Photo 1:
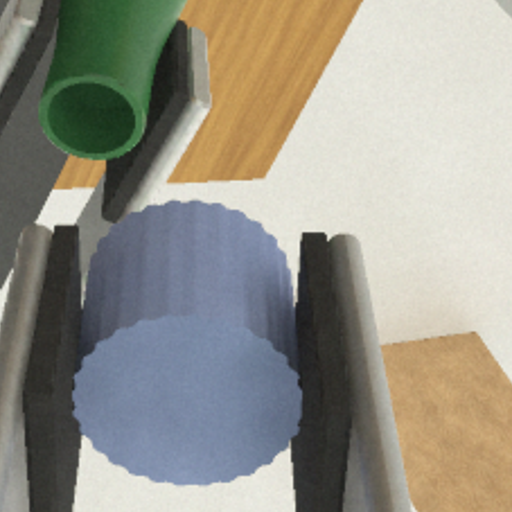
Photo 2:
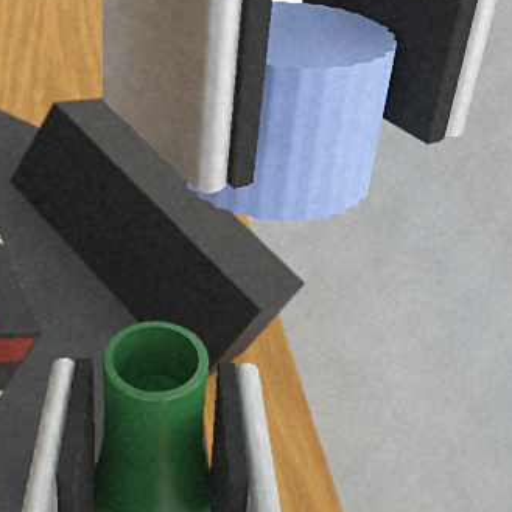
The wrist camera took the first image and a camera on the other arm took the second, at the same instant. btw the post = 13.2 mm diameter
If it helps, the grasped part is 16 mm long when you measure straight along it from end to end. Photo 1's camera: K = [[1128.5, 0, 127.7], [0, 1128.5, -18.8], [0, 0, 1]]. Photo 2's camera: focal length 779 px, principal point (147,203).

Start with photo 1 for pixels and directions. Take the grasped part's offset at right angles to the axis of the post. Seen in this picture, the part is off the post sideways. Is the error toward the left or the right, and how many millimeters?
Toward the right, 13.5 mm

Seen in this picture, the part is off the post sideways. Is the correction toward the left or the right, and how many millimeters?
Toward the left, 13.5 mm

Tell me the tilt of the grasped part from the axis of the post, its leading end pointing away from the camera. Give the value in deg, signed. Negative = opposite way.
+5

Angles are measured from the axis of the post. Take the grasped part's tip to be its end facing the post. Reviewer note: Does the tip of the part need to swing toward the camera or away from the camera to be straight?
The tip needs to swing 5° toward the camera.
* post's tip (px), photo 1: (91,118)
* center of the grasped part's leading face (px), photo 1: (189,282)
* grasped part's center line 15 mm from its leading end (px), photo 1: (187,395)
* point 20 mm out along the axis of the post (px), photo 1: (65,233)
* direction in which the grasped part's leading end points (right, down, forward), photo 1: [0.06, -0.44, 0.90]
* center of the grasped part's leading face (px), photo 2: (272,171)
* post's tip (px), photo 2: (155,357)
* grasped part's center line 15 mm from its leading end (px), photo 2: (288,41)
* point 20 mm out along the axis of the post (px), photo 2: (158,232)
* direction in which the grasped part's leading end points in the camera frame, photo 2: [-0.02, 0.86, 0.52]
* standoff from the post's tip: 24.9 mm
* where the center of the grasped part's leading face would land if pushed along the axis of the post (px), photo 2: (252,330)
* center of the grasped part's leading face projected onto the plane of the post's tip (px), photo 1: (202,131)
